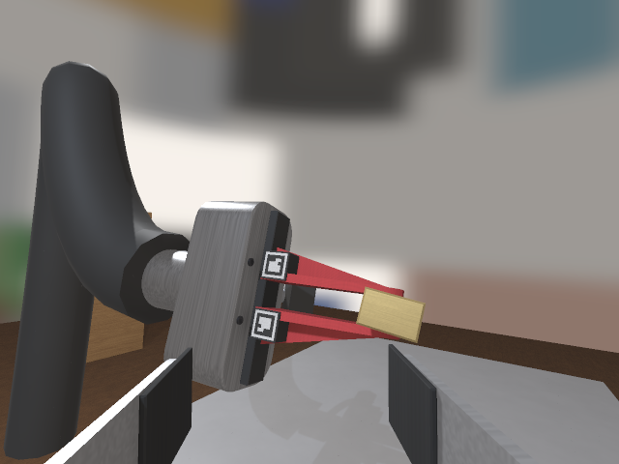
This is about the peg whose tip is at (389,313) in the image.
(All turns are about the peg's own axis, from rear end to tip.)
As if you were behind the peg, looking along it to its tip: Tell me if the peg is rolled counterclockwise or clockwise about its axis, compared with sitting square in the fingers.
counterclockwise
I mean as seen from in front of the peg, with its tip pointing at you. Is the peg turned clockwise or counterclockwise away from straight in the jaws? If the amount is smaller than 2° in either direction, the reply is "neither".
clockwise
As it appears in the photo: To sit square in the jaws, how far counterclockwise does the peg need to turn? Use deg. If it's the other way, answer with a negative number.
8
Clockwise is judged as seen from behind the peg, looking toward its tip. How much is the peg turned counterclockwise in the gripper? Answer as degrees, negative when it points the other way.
8
